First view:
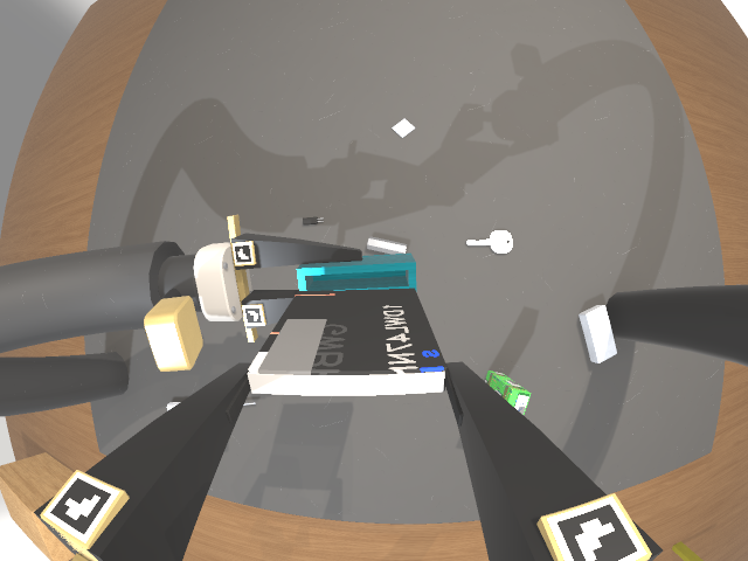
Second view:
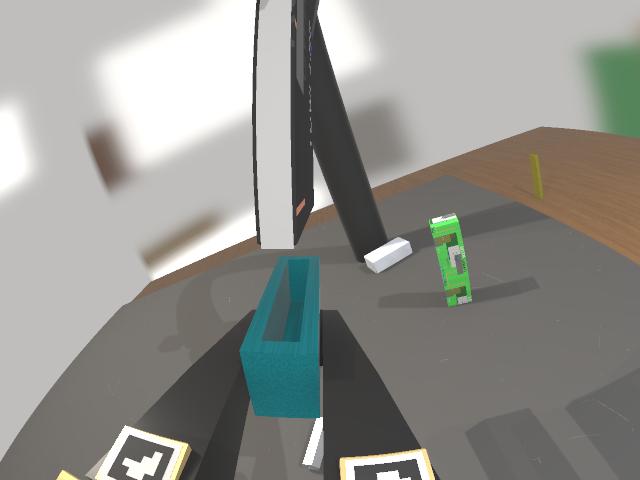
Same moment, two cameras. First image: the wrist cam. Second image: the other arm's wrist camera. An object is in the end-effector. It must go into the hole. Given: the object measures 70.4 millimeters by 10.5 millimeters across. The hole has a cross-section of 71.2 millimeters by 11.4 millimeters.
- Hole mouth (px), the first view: (356, 281)
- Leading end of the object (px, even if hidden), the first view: (356, 297)
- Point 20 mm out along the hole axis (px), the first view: (354, 290)
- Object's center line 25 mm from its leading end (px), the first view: (354, 313)
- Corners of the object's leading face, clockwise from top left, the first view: (299, 291), (413, 289), (413, 302), (300, 305)
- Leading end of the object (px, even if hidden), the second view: (294, 221)
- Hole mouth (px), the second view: (292, 288)
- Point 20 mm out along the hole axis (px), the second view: (289, 241)
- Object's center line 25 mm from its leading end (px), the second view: (292, 155)
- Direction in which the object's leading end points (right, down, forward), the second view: [0.01, 0.97, 0.24]
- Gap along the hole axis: 27 mm
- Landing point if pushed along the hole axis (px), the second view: (297, 287)
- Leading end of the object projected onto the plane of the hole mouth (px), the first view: (358, 283)

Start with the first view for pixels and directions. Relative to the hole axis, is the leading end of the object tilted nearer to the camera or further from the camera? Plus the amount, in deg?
0 deg

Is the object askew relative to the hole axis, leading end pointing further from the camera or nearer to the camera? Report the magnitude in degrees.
0 deg

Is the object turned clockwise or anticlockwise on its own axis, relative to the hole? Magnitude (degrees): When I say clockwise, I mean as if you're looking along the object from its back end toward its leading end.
Clockwise, 2 deg

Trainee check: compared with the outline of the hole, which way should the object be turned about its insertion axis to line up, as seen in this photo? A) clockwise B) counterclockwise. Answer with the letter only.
B

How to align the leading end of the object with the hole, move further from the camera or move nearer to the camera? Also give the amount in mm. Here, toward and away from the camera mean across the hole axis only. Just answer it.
Nearer, 2 mm

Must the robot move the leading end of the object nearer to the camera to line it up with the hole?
Yes

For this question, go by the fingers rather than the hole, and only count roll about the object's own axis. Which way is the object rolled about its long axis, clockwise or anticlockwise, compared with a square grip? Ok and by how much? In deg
0 deg

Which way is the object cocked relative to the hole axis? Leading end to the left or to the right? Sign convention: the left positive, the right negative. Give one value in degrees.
+1
